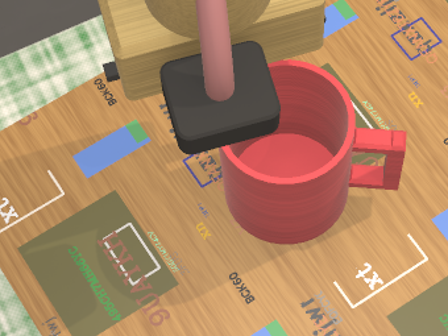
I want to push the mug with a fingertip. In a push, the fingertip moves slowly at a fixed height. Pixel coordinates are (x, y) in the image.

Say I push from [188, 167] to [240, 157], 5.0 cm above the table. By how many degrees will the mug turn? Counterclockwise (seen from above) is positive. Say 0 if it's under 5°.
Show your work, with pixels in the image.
In the image, it goes mostly right.
The center of mass is at [297, 160]. Projected to the push's height, it's at [297, 150].
The push's line passes through the center of mass.
Pushing right, through the center of mass, slides it with almost no turn.
Answer: 0
